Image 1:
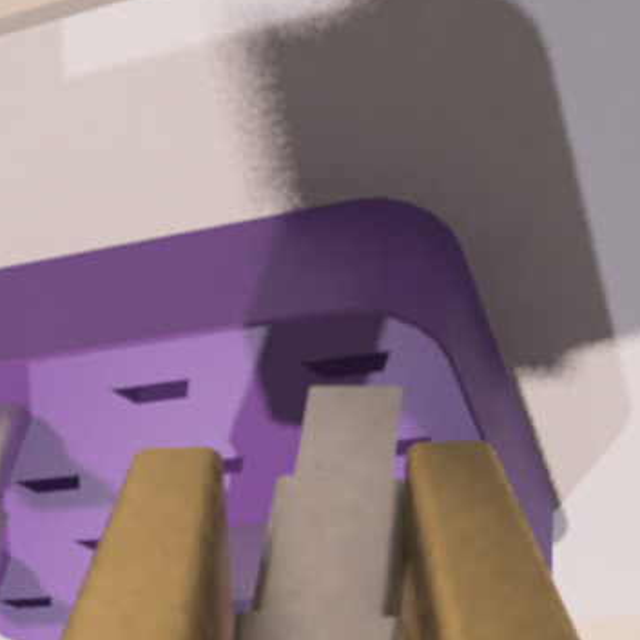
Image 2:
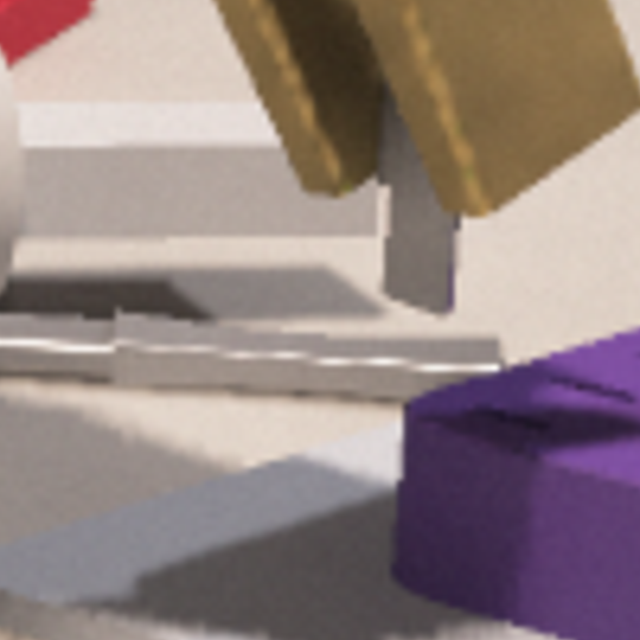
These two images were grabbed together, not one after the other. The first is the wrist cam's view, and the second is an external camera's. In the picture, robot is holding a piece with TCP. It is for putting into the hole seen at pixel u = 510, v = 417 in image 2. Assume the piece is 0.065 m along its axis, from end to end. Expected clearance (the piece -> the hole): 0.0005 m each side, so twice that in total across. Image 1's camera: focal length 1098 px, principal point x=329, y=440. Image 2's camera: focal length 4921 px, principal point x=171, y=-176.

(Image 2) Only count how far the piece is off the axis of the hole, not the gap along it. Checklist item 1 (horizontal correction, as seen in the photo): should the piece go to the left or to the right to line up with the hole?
Right
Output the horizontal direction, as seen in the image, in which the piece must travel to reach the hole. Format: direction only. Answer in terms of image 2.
right
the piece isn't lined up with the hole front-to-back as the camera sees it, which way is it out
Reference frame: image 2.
forward, toward the camera
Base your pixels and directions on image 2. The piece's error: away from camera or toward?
Toward the camera.
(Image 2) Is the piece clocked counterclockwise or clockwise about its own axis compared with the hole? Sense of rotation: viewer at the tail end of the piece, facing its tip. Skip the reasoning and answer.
clockwise
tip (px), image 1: x=357, y=393
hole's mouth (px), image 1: x=349, y=366
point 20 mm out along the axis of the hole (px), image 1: x=324, y=532
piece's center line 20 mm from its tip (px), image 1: x=329, y=590
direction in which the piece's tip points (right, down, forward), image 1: [0.13, -0.81, 0.57]
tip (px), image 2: x=421, y=306
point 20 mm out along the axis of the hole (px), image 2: x=528, y=204
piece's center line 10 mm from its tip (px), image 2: x=429, y=198
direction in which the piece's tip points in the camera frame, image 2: [-0.07, 0.99, 0.16]
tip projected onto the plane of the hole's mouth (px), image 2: x=412, y=421
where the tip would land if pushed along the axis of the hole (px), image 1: x=370, y=304
